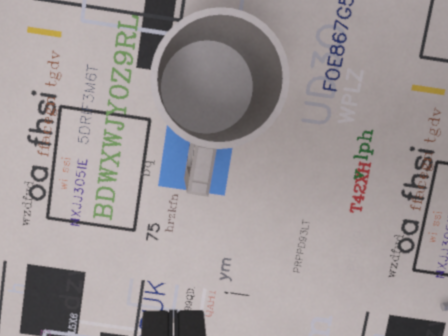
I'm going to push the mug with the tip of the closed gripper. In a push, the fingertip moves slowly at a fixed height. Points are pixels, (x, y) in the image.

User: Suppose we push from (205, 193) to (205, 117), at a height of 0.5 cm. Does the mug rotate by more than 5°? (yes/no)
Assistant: no
